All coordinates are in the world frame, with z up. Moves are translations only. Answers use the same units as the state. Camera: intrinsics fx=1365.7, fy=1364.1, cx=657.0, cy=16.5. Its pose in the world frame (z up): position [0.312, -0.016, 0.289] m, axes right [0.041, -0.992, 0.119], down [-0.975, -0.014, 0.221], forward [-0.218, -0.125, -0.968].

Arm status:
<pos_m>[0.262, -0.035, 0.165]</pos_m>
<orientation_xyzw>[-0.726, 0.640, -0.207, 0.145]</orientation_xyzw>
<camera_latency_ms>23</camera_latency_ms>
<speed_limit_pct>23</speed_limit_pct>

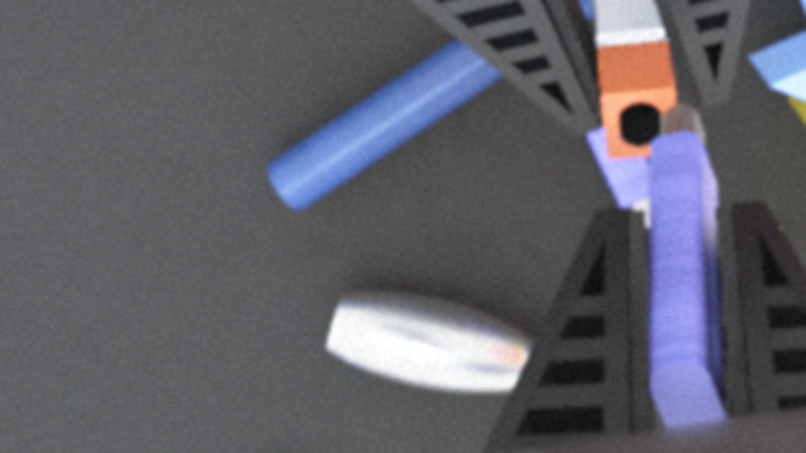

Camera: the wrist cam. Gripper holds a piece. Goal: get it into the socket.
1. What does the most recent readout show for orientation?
[-0.726, 0.640, -0.207, 0.145]
